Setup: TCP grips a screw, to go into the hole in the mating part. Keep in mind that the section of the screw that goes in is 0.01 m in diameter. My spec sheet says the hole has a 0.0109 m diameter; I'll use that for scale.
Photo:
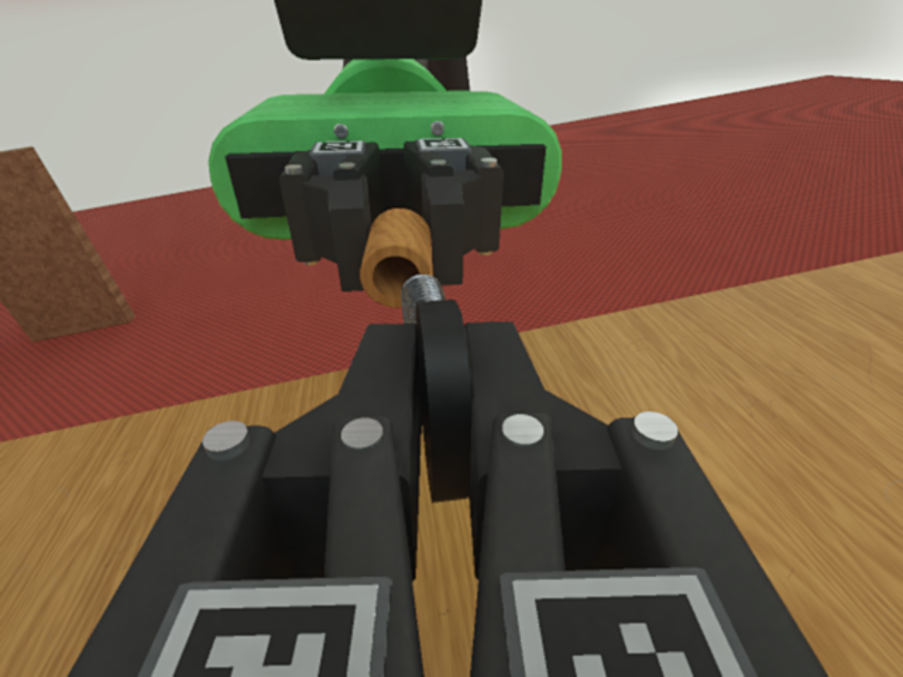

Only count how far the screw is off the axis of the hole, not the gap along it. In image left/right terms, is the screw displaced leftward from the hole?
No
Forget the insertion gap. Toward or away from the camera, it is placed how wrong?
Too far away from the camera
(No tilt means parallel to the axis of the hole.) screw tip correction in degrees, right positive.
5
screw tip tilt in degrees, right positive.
-5
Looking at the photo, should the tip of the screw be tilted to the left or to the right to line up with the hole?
To the right.
